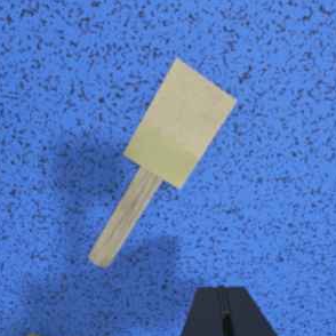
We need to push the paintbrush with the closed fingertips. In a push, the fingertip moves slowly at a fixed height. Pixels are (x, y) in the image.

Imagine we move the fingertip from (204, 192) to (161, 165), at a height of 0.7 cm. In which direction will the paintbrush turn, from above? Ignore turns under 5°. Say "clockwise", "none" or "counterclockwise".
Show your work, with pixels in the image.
In the image, it goes mostly left.
The center of mass is at (157, 163).
The push's line passes through the center of mass.
Pushing left, through the center of mass, slides it with almost no turn.
Answer: none
